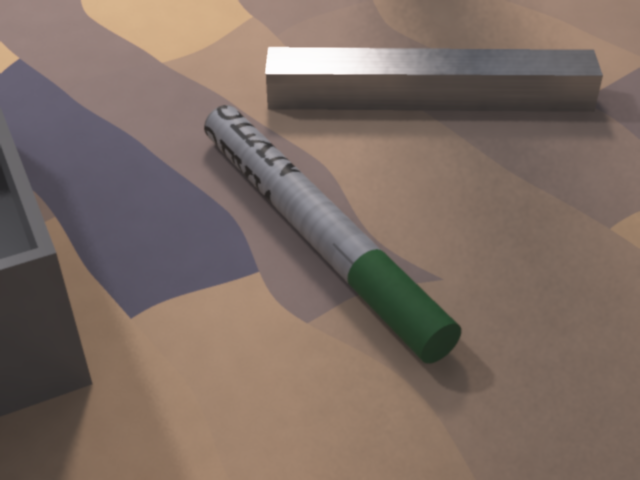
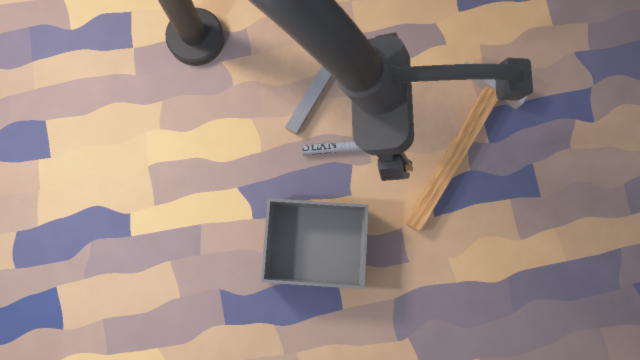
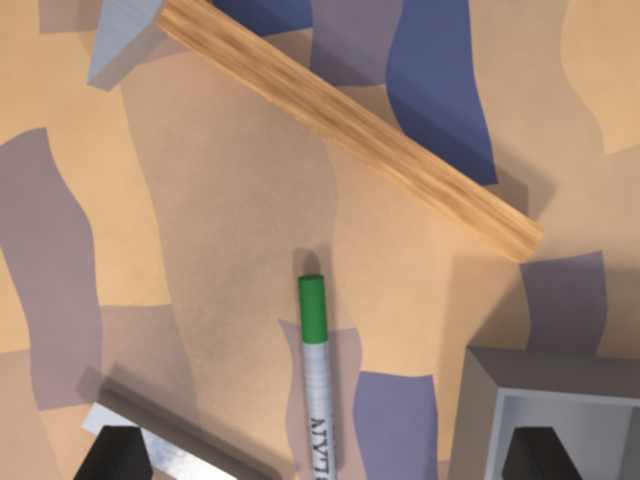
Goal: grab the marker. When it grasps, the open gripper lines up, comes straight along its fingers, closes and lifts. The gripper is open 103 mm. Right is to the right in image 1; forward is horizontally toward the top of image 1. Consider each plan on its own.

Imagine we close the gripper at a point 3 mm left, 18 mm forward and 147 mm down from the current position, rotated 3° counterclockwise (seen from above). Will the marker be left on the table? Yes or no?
Yes

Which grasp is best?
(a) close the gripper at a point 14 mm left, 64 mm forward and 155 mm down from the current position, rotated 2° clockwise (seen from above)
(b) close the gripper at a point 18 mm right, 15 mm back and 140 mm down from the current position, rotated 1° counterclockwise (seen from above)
(a)

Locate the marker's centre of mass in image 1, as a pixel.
(318, 219)

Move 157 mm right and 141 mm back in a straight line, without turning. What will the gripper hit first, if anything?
Nothing

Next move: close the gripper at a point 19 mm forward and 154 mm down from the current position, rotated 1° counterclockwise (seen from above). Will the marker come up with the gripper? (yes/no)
yes

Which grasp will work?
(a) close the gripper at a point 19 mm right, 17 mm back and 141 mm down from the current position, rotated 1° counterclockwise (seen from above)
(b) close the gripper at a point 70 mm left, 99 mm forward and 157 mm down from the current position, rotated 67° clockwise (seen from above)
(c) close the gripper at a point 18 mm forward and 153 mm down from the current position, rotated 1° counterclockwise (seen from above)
(c)

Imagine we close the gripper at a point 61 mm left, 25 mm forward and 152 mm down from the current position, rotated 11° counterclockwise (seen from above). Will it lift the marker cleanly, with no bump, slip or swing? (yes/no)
no
